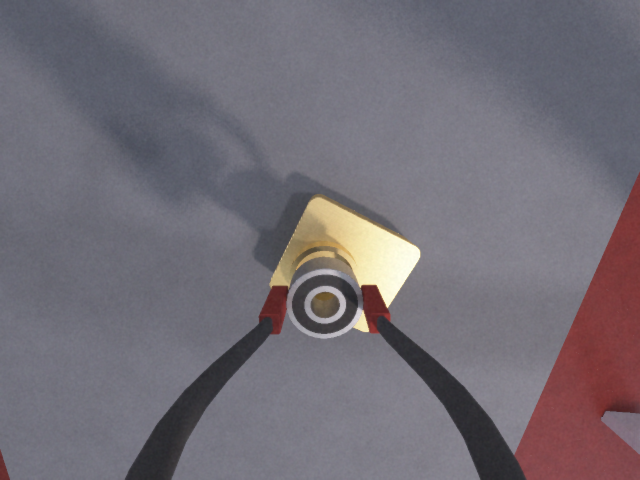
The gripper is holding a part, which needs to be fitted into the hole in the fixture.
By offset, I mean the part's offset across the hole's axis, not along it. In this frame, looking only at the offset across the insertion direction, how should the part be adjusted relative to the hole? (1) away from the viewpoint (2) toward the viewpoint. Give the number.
1

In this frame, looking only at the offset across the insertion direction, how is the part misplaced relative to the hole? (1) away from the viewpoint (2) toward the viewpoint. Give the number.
2
